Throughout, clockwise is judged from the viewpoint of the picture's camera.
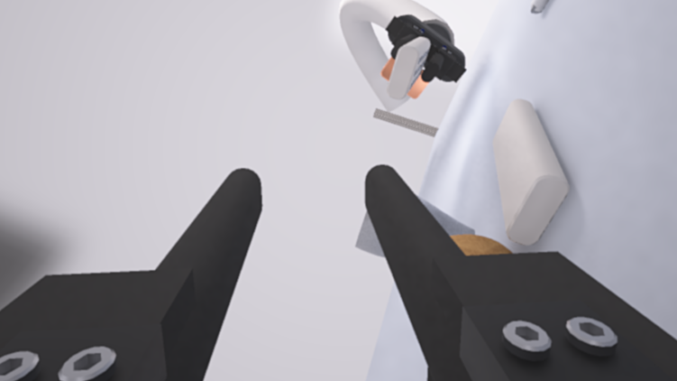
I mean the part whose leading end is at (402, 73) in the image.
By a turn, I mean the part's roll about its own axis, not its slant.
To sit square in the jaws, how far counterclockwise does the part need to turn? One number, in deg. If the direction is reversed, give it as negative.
-19

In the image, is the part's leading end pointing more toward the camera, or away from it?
Toward

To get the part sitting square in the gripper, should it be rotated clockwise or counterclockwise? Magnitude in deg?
Clockwise, 19 degrees
